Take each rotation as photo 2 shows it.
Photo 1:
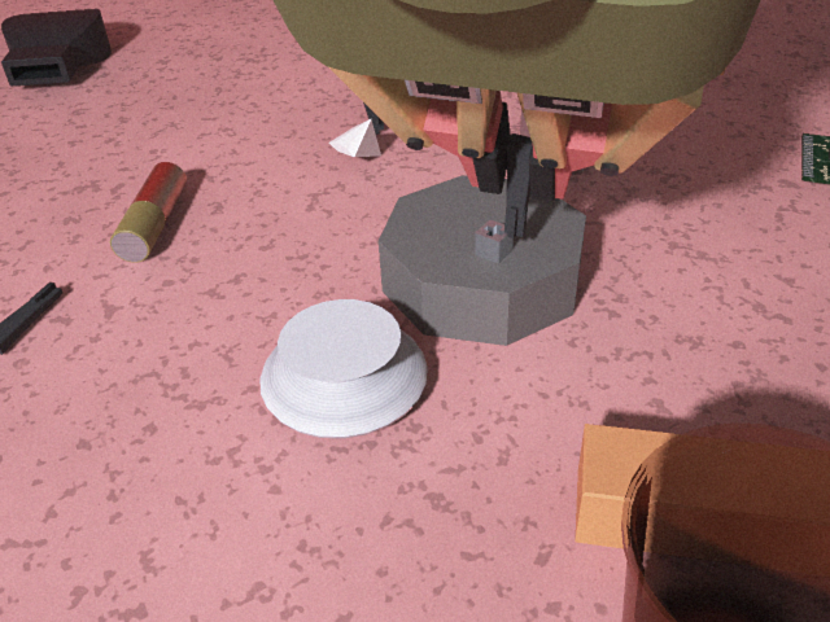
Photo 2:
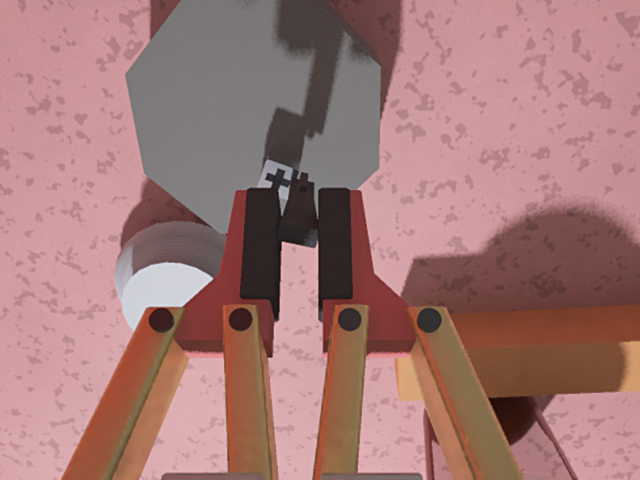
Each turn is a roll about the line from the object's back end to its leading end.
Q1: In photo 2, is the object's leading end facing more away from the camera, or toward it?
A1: Away
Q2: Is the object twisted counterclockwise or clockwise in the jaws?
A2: Clockwise
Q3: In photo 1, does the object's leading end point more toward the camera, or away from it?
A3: Away
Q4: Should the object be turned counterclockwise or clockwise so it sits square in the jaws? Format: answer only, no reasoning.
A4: Counterclockwise
